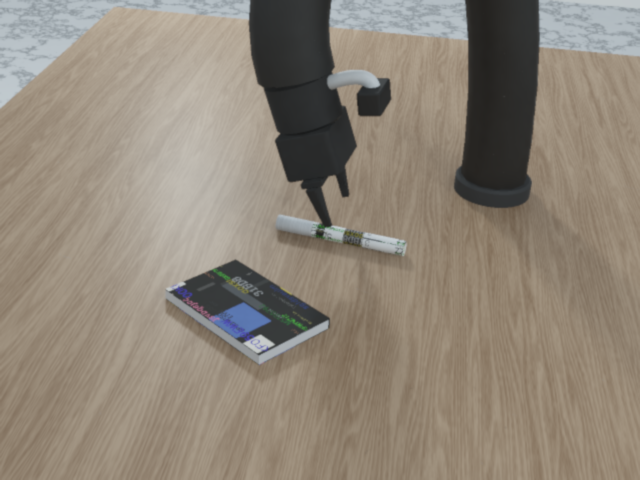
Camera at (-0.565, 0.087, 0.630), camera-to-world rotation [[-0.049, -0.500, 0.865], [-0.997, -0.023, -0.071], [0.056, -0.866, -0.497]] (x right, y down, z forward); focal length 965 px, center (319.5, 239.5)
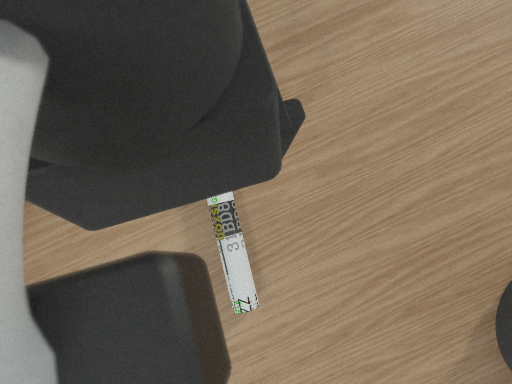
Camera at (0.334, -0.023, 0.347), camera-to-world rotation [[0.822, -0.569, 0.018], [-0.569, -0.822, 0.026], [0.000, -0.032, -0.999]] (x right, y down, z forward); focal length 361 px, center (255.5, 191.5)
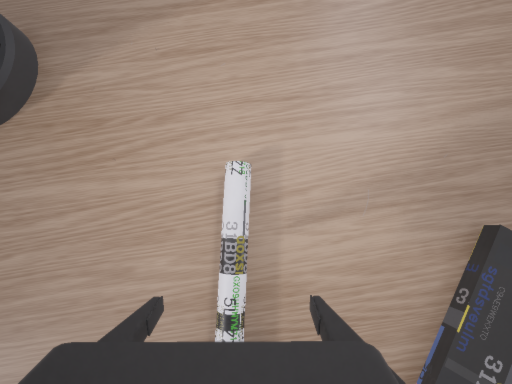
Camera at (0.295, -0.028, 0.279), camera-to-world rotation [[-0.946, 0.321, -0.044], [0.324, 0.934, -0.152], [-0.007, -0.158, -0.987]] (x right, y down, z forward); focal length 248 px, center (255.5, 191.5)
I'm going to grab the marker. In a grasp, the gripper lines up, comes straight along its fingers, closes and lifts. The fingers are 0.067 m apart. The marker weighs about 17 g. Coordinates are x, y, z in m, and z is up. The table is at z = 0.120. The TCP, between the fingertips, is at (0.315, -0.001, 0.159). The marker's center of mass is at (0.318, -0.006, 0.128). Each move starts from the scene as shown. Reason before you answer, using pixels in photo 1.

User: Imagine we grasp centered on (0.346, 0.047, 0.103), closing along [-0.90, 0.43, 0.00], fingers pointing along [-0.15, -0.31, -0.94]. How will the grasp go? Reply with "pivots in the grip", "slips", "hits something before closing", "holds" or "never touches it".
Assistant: Open fingertips: (275, 255) and (300, 228)
Their height above the table: -0.017 m
Way in: a finger hits the table at (293, 212).
Answer: hits something before closing

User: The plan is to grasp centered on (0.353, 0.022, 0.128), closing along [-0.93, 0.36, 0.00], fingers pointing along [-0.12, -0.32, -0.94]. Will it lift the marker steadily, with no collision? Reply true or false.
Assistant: Open fingertips: (302, 232) and (321, 205)
Their height above the table: 0.008 m
Way in: clear.
The fingers overlap it by 0.010 m from their tips.
Width at the pads: 0.016 m
Once gripped, the pads press on it about 10° from head-on.
Weight: about 17 g
Center of mass: (340, 235)
The pads can hold that.
Answer: true

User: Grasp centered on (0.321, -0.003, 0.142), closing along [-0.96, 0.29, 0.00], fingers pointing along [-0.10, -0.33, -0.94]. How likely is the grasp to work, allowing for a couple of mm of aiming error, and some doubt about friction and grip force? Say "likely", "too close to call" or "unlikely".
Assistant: Open fingertips: (330, 236) and (345, 207)
Their height above the table: 0.022 m
Way in: clear.
Between the pads: nothing. They close 0.006 m short of it.
Answer: unlikely

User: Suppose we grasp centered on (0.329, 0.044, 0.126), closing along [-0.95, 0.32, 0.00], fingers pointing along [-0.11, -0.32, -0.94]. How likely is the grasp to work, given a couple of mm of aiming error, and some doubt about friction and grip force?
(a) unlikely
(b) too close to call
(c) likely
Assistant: Open fingertips: (282, 245) and (301, 216)
Their height above the table: 0.006 m
Way in: clear.
The fingers overlap it by 0.012 m from their tips.
Width at the pads: 0.015 m
Once gripped, the pads press on it head-on.
Weight: about 17 g
Center of mass: (340, 235)
The pads can hold that.
Answer: c
